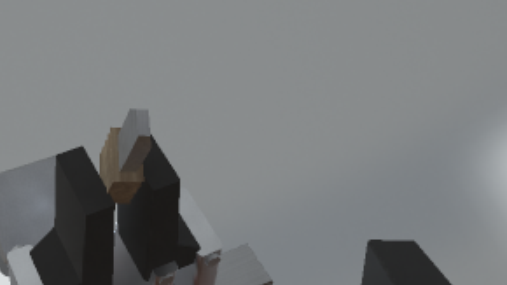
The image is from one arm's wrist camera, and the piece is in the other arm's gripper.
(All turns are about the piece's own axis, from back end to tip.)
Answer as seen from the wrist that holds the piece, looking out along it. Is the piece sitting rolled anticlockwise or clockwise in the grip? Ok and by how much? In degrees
Anticlockwise, 20.1°
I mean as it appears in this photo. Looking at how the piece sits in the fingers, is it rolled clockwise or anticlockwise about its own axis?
Clockwise
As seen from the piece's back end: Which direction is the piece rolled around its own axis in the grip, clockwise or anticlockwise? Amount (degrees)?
Anticlockwise, 20.1°
